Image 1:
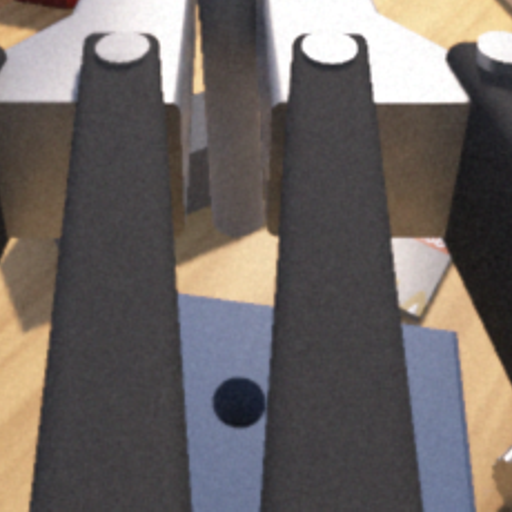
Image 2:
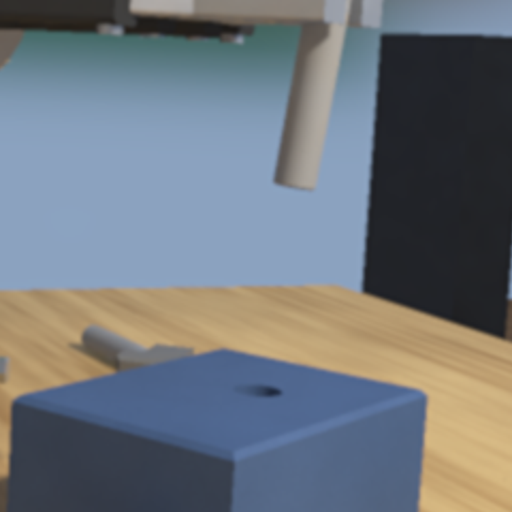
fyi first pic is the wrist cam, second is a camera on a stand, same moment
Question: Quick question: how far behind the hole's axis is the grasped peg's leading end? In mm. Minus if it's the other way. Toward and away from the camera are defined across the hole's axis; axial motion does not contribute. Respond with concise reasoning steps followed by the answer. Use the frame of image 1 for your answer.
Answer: Image 1: leading end at x=238, y=220, hole at x=239, y=402
Image 2: leading end at x=293, y=186, hole at x=257, y=390
Let g be the gap along the axis, d the offset away from image 1's camera, and s the offset to the right in image 1
s ≈ -0.5 mm
In image 1 it looks 22.9 mm out along the axis: 0.53 g + 0.85 d = 22.9
In image 2 it looks 35.2 mm out along the axis: 0.97 g - 0.1 d - 0.21 s = 35.2
Solving: g = 36.6 mm, d = 4.1 mm
Answer: 4.1
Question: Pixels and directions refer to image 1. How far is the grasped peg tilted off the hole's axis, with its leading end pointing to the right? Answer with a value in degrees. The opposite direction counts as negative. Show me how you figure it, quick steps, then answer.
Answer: Leading end at x=238, y=220
30 mm back along its center line: x=228, y=35
If it were straight, that would be at x=240, y=48
The difference has a component of 12.2 px to the left
At about 7.9 px/mm, that's 12.2 / 7.9 = 1.5 mm
Its top leans asin(1.5 / 30) = 3° that way, so its leading end points to the right
Answer: 3
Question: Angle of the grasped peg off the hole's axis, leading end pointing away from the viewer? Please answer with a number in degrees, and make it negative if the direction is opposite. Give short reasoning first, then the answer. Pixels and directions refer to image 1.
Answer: Leading end at x=238, y=220
30 mm back along its center line: x=228, y=35
If it were straight, that would be at x=240, y=48
The difference has a component of 13.8 px away from the viewer
At about 4.45 px/mm, that's 13.8 / 4.45 = 3.1 mm
Its top leans asin(3.1 / 30) = 6° that way, so its leading end points toward the viewer
Answer: -6
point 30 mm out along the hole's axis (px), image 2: x=268, y=221
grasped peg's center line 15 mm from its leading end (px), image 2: x=309, y=100
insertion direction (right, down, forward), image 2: [-0.05, 0.99, 0.12]
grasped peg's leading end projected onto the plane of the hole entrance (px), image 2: x=279, y=394
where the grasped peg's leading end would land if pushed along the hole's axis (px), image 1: x=236, y=378
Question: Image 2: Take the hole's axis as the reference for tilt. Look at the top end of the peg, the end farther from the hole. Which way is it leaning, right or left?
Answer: Right
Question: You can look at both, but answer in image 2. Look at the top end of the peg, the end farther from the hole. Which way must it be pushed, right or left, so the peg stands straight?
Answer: Left
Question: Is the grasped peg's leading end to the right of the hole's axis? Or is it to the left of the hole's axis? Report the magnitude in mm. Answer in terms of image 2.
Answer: right, 4.0 mm
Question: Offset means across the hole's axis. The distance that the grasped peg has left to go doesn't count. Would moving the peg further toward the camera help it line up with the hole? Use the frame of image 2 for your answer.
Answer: No
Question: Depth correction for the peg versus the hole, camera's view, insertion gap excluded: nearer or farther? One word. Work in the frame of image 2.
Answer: farther
